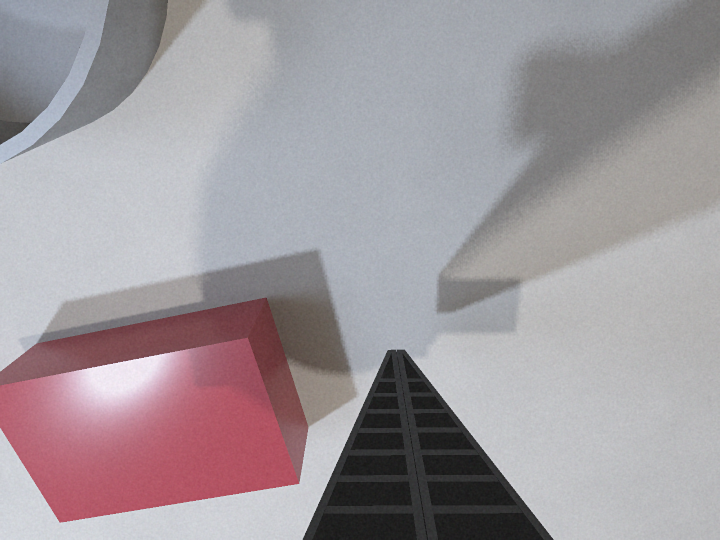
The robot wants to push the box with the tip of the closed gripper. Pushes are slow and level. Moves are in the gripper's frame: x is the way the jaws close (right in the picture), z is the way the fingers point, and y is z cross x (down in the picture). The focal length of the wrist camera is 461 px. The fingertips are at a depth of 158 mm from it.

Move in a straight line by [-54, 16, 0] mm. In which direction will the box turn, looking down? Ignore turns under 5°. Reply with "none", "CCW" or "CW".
none

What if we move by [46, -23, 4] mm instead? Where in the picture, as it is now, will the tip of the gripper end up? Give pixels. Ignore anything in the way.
[535, 302]

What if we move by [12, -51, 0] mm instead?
[440, 224]

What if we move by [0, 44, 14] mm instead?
[391, 441]

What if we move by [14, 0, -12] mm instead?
[443, 391]
